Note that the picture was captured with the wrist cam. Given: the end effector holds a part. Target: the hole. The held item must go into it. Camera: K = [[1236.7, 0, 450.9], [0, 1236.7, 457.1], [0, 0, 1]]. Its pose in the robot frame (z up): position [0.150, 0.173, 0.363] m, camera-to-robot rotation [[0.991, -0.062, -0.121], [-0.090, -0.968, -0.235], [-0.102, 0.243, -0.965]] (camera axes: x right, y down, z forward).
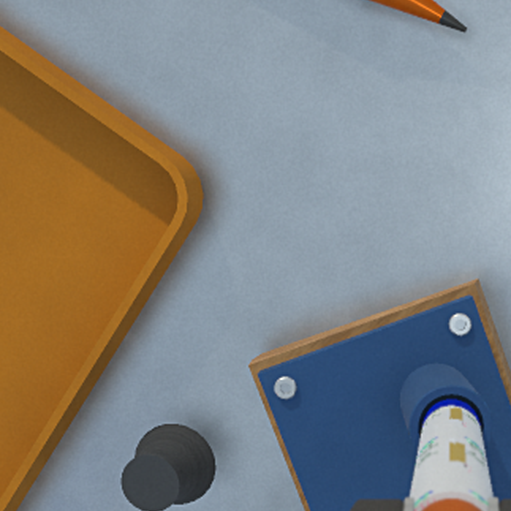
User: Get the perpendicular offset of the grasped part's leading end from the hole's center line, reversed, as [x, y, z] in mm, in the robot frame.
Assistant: [0.0, 0.0, 0.0]
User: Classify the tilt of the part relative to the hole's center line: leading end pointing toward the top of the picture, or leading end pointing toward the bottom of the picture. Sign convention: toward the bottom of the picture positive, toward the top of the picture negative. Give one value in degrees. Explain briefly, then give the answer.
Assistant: Leading end at (451, 427)
50 mm back along its center line: (451, 462)
If it were straight, that would be at (475, 470)
The difference has a component of 8.1 px toward the top of the picture
At about 5.45 px/mm, that's 8.1 / 5.45 = 1.5 mm
Its tail end leans asin(1.5 / 50) = 2° that way, so its leading end points toward the bottom of the picture
Answer: 2
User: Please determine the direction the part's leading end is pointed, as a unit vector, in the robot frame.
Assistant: [-0.11, -0.09, -0.99]
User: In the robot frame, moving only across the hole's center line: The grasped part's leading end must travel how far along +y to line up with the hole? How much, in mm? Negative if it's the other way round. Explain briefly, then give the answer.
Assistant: Move right ≈ 0.0 mm, along [0.98, -0.09, -0.19]
Move toward the bottom of the picture ≈ 0.0 mm, along [-0.08, -0.99, 0.07]
y: 0.0 × -0.09 + 0.0 × -0.99 = 0.0 mm
Answer: 0.0
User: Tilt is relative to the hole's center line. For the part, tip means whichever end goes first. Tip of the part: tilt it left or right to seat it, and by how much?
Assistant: Left by 5°
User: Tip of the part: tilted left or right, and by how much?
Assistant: Right by 5°
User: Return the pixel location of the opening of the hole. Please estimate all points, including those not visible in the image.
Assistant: (451, 426)
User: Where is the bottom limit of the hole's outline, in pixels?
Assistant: (451, 459)
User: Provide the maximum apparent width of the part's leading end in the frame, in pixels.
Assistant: 48 px
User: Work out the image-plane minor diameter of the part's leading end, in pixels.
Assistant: 47 px
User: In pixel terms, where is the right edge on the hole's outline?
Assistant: (483, 426)
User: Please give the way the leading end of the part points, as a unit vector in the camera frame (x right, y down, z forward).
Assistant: [0.00, -0.15, 0.99]
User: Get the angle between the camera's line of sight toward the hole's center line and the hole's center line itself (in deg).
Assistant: 10 degrees
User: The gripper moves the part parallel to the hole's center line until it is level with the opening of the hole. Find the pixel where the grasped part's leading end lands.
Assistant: (451, 426)
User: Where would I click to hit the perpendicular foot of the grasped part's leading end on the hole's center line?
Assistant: (451, 427)
